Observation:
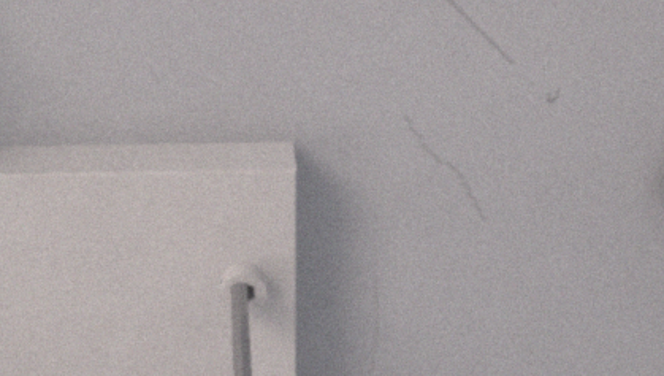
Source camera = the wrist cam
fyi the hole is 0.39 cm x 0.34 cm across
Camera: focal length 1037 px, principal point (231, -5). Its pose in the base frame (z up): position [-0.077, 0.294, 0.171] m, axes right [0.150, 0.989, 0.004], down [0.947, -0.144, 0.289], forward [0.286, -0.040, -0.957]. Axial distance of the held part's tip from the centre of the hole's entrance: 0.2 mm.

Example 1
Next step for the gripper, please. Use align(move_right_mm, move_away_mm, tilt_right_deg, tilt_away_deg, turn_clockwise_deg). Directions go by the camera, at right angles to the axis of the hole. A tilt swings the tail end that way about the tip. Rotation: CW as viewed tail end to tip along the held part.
align(0.9, 1.0, -1, 0, 1)

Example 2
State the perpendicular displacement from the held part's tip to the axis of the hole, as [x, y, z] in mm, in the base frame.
[1.1, 0.7, 0.0]

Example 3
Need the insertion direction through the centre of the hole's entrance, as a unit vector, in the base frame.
[0.00, 0.00, -1.00]

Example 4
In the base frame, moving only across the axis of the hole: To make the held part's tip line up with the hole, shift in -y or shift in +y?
+y
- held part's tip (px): (238, 289)
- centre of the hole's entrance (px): (244, 293)
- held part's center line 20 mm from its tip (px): (242, 364)
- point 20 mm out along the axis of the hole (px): (246, 368)
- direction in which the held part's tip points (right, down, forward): [-0.02, -0.29, 0.96]
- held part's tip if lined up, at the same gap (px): (244, 294)
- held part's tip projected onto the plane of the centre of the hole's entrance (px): (238, 288)
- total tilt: 1°
